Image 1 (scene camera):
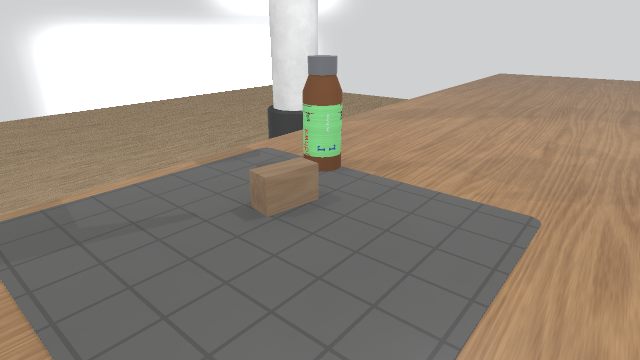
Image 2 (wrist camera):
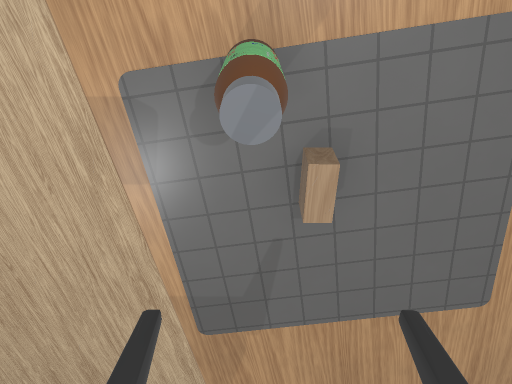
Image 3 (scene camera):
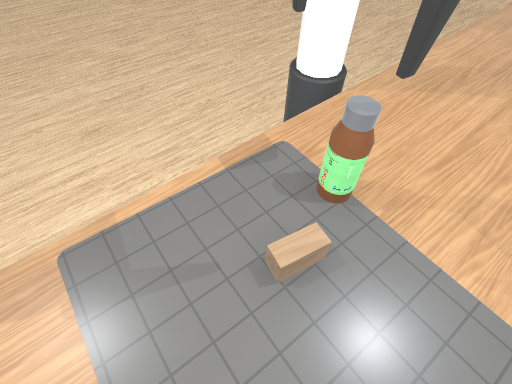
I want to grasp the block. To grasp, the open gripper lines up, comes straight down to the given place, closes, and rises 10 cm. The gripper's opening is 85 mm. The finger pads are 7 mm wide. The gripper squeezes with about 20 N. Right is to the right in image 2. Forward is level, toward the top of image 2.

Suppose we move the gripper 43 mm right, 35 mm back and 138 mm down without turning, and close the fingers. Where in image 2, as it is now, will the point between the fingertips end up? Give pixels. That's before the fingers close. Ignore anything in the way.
(325, 201)

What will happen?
The fingers miss it, and close on air.

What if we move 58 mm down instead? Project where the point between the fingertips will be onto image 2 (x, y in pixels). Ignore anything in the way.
(273, 222)

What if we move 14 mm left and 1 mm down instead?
(240, 312)

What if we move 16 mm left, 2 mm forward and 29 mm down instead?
(238, 258)

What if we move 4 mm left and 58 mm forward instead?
(273, 169)

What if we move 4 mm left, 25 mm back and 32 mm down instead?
(265, 299)

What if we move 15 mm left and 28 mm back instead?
(241, 365)

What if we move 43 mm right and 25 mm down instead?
(378, 267)

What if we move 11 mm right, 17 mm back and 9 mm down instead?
(306, 327)
